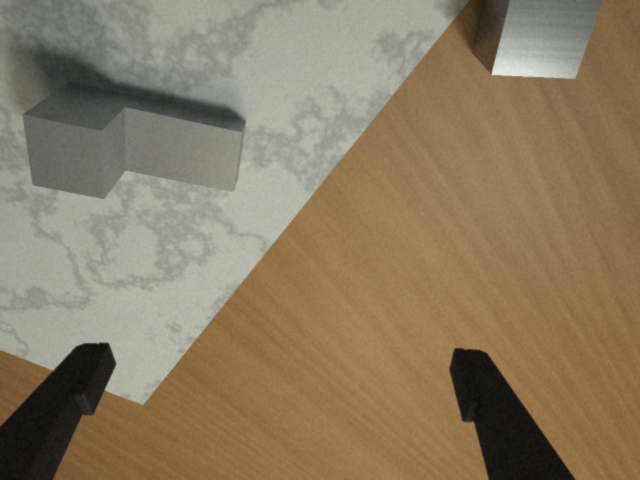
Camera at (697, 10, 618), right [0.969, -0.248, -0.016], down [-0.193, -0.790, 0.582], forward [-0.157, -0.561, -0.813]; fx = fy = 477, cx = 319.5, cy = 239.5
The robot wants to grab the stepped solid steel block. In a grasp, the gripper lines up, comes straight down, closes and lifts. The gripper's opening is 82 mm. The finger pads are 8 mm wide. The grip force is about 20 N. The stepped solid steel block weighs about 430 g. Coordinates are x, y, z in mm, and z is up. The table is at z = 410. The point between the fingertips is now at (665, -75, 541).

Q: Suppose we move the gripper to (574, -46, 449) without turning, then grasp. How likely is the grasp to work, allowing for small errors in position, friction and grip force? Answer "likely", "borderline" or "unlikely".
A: borderline
